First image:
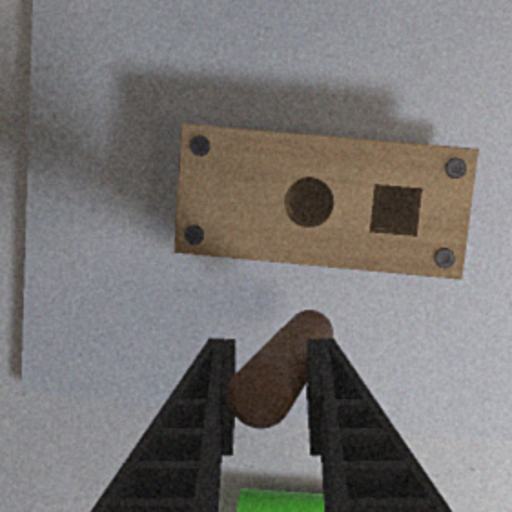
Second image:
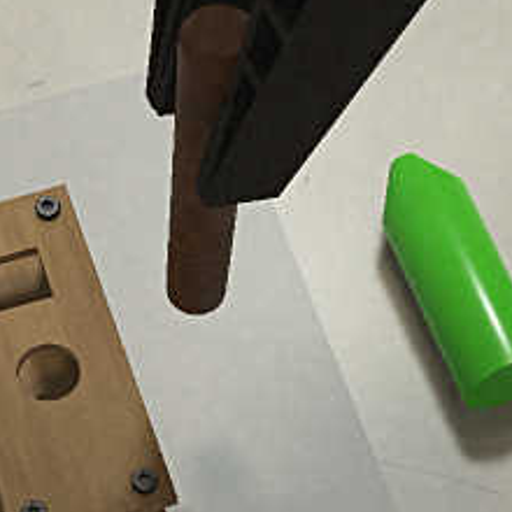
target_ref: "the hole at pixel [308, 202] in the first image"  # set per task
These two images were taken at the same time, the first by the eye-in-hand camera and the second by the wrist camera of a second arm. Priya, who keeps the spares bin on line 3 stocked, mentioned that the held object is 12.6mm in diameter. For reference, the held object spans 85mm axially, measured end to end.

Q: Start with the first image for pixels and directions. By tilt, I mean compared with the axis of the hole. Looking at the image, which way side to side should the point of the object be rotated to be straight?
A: Left

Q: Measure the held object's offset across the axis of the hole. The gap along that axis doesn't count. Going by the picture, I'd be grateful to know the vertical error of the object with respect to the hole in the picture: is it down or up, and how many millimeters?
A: Down, 33.8 mm

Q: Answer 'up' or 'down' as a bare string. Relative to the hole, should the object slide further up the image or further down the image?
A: up

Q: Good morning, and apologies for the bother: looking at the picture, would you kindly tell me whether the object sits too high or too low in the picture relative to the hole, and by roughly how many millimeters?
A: Too low, by 33.8 mm

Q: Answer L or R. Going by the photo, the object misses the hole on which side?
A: R

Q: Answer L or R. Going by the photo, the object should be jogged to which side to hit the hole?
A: L

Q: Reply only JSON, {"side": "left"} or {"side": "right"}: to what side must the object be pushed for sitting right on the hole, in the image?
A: {"side": "left"}
